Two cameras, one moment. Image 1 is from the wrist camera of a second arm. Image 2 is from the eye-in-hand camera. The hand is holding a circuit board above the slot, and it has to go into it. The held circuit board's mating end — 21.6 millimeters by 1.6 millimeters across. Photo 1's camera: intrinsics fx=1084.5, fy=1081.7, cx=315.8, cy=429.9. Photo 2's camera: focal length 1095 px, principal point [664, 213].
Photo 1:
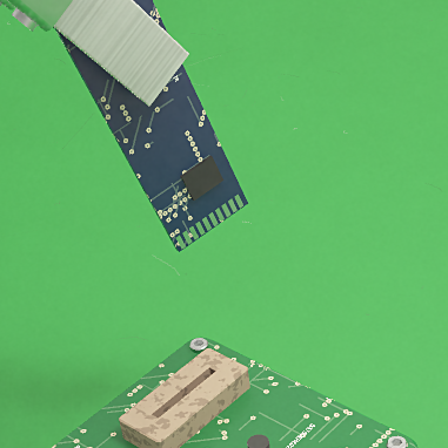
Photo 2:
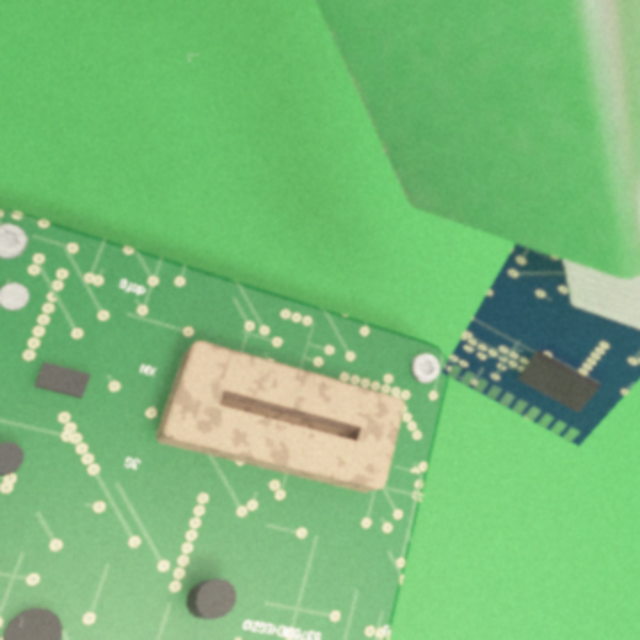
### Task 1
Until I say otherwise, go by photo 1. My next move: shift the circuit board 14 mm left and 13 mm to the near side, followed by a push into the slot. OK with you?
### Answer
No. Tilt the circuit board's rear end 17° right, pivoting on its tip. Twist it 18° counterclockwise, as seen from its rear end. Then make that move, and slide it straight in.
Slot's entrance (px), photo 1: [184, 392]
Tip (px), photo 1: [212, 227]
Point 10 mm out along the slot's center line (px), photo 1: [179, 363]
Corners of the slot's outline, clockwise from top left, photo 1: [151, 414], [209, 367], [216, 371], [158, 418]
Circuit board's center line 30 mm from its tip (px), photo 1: [160, 124]
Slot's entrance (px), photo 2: [292, 416]
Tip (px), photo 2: [512, 406]
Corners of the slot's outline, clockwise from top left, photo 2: [224, 389], [361, 426], [357, 441], [219, 405]
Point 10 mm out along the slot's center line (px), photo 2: [311, 406]
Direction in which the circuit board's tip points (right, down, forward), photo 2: [-0.40, 0.54, 0.74]
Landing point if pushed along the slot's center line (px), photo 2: [402, 444]
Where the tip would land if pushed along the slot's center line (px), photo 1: [230, 354]
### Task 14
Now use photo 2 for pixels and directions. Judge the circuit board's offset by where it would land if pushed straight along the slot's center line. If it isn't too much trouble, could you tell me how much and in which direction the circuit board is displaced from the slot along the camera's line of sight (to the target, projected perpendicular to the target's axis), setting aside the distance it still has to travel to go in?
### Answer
15 mm away from the camera
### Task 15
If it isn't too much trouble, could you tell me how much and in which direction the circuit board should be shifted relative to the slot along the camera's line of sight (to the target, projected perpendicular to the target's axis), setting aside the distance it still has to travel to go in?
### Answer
15 mm toward the camera
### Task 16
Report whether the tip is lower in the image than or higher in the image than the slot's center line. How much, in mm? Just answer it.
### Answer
Lower, 11 mm
